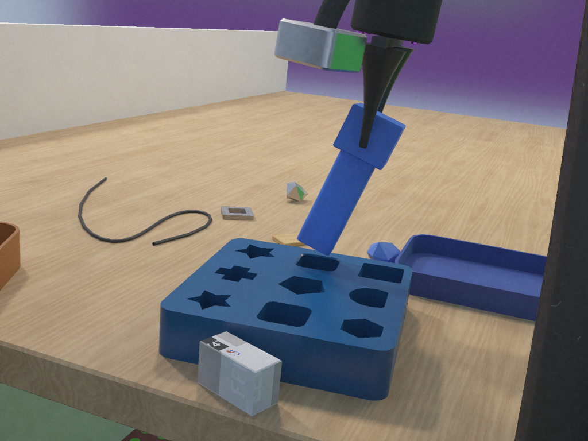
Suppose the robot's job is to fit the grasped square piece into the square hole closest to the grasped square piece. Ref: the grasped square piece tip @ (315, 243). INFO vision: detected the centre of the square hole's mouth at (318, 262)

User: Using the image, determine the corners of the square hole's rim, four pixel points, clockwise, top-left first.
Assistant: (303, 252), (340, 259), (333, 271), (294, 265)
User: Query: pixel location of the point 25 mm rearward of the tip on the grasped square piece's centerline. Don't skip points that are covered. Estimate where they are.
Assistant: (330, 214)
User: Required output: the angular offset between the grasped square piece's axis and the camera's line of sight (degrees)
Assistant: 74
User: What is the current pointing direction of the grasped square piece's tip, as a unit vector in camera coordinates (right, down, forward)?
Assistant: [-0.43, 0.87, 0.26]
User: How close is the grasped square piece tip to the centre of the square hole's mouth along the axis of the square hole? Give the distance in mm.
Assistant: 12.5 mm
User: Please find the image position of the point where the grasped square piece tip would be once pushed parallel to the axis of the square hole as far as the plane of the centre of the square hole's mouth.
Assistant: (313, 259)
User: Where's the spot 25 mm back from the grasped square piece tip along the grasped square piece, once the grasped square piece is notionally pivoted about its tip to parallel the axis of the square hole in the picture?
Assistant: (318, 211)
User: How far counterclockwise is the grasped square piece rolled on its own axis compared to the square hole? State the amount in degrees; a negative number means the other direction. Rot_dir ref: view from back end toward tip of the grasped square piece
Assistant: 0
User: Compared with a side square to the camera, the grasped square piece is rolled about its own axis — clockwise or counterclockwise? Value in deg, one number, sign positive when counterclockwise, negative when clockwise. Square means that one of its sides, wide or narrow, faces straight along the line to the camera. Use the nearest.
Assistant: -4
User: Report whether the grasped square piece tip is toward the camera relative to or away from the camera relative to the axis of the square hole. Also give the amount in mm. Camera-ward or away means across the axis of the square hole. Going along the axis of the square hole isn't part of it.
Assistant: 4.4 mm away
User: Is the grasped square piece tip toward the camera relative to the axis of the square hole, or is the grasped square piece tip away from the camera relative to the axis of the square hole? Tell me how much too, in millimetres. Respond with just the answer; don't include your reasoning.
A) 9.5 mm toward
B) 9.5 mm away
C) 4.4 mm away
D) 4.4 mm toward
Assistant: C
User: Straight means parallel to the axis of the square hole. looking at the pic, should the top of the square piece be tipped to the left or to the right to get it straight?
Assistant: left
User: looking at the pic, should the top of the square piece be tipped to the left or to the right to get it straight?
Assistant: left
